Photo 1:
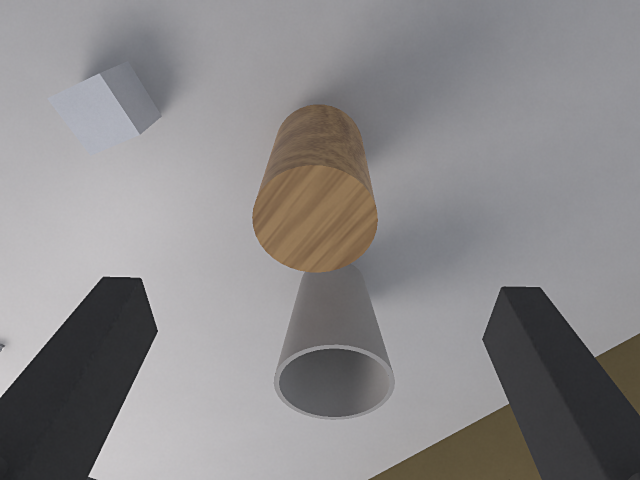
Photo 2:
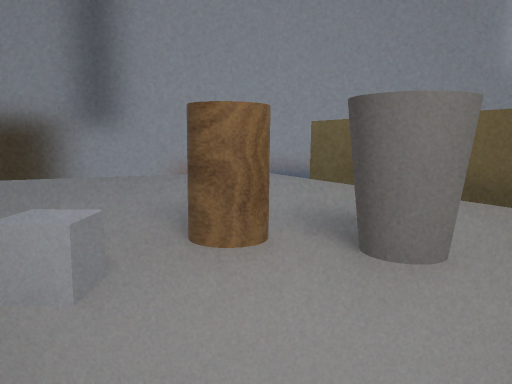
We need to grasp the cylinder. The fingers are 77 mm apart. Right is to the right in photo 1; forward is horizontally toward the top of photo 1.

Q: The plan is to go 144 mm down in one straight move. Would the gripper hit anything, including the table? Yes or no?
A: No
